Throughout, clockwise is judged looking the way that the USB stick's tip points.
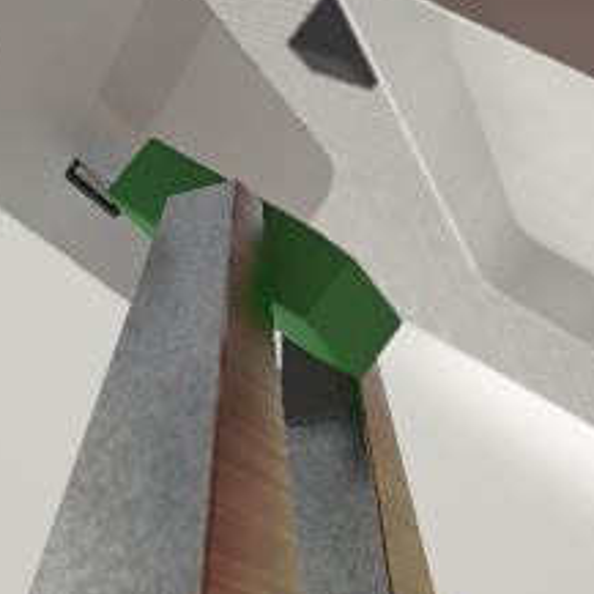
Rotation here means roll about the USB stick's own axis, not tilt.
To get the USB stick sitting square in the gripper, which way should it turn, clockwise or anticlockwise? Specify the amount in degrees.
Anticlockwise, 4.2 degrees
